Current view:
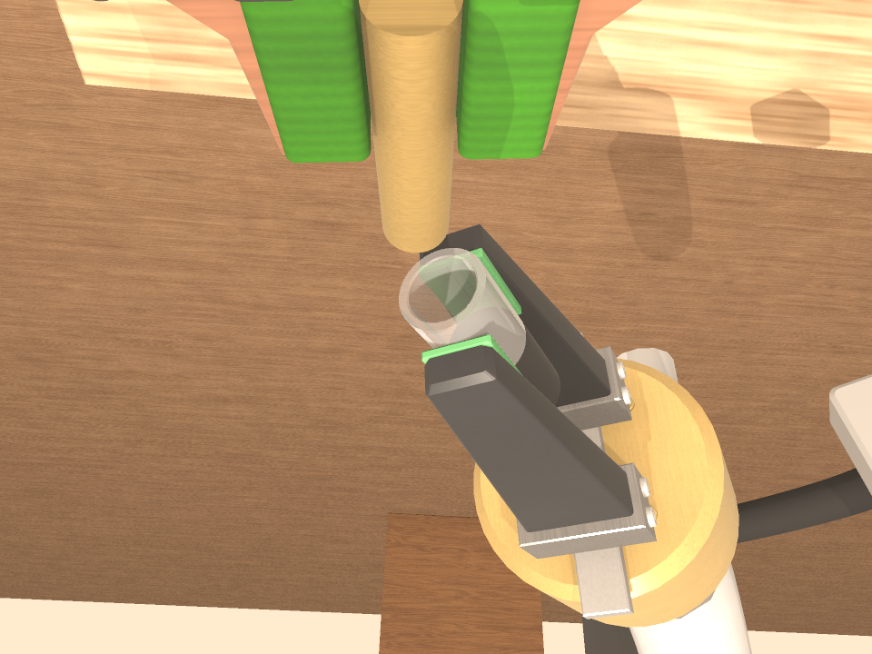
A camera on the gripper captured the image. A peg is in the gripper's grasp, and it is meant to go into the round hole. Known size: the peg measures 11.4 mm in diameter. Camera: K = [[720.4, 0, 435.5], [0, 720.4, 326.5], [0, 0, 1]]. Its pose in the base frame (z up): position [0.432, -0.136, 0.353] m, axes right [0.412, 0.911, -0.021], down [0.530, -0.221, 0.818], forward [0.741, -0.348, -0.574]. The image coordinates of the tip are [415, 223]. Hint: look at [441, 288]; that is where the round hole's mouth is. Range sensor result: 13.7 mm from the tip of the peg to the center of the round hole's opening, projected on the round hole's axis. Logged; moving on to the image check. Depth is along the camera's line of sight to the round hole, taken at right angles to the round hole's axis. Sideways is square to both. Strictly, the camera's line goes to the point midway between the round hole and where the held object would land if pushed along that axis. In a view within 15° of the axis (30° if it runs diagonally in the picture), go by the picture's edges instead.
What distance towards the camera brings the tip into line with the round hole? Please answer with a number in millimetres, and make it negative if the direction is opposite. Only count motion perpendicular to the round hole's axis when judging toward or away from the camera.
3.4
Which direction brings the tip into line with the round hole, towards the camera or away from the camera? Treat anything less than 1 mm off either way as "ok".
towards
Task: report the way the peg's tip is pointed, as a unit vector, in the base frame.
[0.88, -0.42, -0.22]
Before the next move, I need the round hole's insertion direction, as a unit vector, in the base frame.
[1.00, 0.00, -0.09]
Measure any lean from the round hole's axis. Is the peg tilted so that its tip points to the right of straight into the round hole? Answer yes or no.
no
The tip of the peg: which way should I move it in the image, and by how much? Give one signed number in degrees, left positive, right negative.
-17°
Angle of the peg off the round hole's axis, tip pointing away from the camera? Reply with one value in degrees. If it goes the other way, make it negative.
20
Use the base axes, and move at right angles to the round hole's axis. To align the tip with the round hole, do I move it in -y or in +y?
-y
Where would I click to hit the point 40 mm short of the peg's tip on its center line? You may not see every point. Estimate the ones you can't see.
[412, 51]
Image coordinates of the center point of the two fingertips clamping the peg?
[413, 116]
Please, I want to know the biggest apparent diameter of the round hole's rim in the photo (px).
74 px
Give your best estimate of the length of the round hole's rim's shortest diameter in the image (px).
57 px
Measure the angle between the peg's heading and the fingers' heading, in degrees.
0°
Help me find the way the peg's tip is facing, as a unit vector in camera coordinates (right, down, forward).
[-0.02, 0.38, 0.93]
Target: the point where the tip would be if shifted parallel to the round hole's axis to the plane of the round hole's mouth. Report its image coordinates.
[447, 265]
